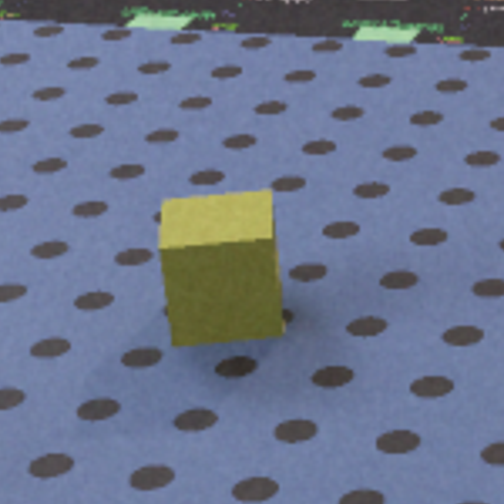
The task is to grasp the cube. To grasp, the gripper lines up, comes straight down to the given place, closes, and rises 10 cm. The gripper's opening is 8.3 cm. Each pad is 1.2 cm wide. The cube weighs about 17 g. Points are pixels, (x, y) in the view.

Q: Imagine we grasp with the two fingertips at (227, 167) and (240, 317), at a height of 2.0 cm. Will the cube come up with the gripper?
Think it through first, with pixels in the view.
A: Way in: clear.
The fingers overlap it by 0.7 cm from their tips.
Width at the pads: 2.6 cm
Once gripped, the pads press on it head-on.
Weight: about 17 g
Center of mass: (222, 267), 0.4 cm horizontally from the middle of where it's gripped
The pads can hold that.
Answer: Yes
